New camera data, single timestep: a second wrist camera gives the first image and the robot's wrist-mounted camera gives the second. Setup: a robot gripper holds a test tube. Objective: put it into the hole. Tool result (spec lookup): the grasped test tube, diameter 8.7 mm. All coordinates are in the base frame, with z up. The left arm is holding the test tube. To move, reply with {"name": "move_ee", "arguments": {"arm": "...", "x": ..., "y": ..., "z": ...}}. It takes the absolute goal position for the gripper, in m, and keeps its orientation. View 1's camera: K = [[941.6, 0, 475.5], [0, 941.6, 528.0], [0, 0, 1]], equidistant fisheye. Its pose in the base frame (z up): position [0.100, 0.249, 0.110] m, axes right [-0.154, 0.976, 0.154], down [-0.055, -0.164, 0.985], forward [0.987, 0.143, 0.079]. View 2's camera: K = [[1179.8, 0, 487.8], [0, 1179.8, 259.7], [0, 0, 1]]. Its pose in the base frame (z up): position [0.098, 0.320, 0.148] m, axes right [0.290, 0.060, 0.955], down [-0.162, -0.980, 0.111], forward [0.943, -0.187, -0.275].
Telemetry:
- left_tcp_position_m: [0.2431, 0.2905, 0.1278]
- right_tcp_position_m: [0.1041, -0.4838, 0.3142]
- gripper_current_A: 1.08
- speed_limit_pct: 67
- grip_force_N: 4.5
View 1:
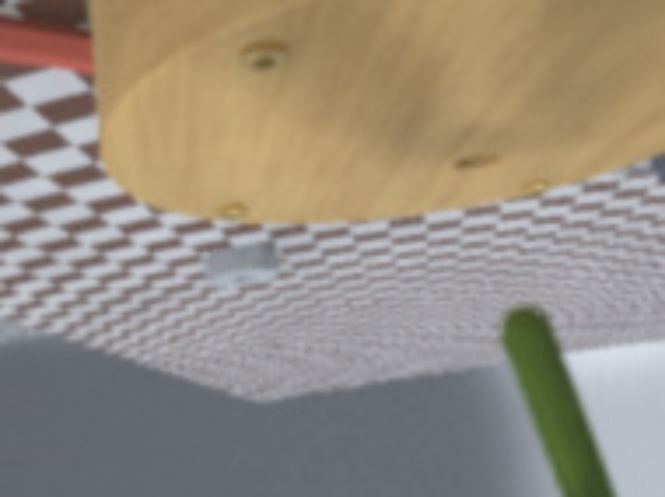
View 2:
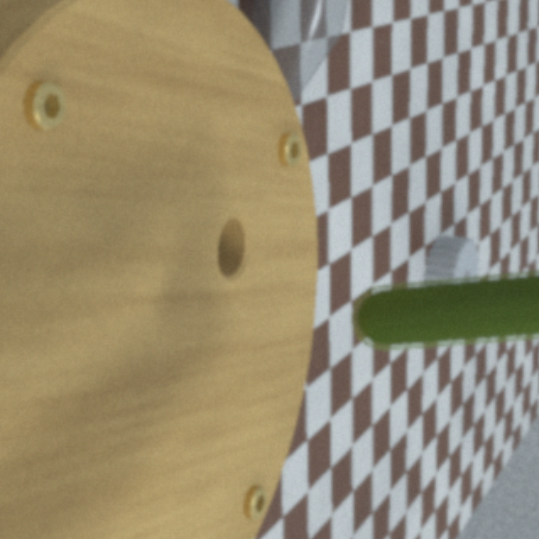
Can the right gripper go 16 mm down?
{"name": "move_ee", "arguments": {"arm": "right", "x": 0.1041, "y": -0.4838, "z": 0.2982}}
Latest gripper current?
1.08 A
